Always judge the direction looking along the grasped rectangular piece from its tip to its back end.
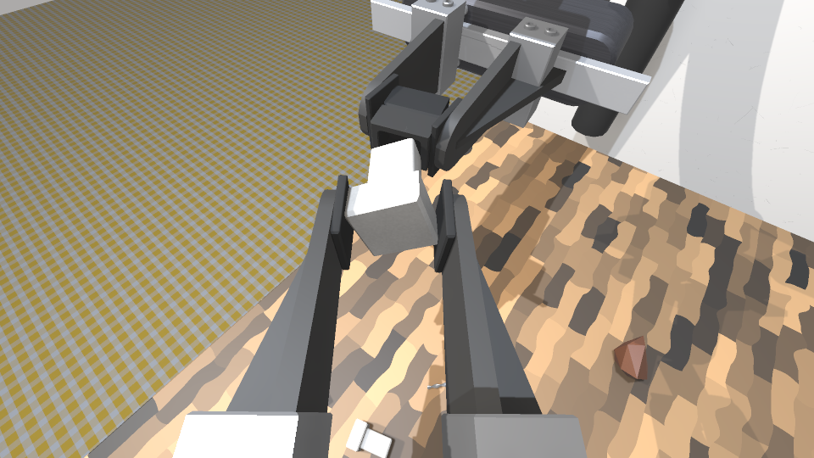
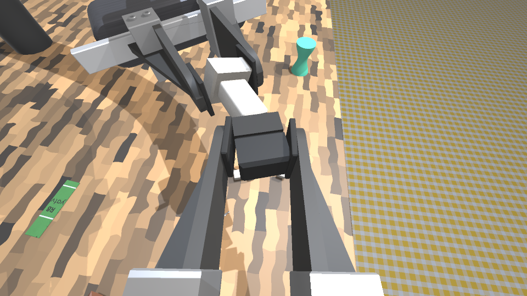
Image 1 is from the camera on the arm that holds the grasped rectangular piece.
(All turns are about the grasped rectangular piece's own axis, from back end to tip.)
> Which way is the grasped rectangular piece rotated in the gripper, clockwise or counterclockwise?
clockwise
